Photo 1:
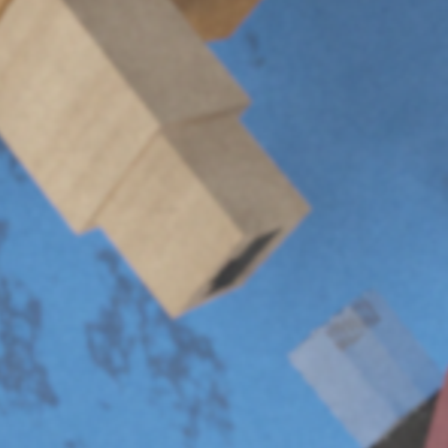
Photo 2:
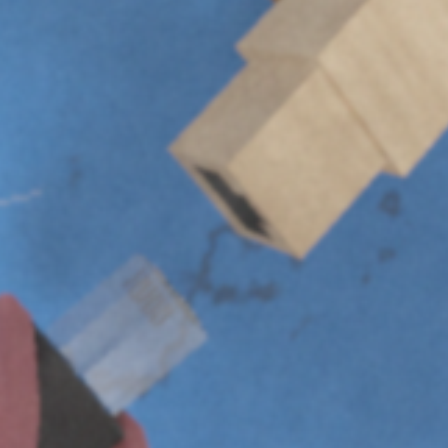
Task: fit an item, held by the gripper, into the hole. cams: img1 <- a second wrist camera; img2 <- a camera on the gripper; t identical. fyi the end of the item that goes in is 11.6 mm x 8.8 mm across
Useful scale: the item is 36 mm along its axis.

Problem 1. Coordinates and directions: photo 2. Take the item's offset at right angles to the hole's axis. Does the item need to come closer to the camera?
Yes.
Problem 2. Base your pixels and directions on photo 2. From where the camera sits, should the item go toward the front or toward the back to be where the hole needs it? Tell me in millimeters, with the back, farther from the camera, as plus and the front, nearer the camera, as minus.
-2.9 mm
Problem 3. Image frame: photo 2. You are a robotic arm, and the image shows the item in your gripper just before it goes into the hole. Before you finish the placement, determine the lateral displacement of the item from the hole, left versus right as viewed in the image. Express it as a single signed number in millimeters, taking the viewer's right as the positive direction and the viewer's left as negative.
+2.3 mm
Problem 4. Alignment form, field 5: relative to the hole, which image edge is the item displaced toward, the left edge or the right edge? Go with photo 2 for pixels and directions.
Right edge
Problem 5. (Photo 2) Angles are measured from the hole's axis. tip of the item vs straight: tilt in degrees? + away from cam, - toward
-3°
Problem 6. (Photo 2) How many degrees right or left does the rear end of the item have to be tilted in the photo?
6° right.
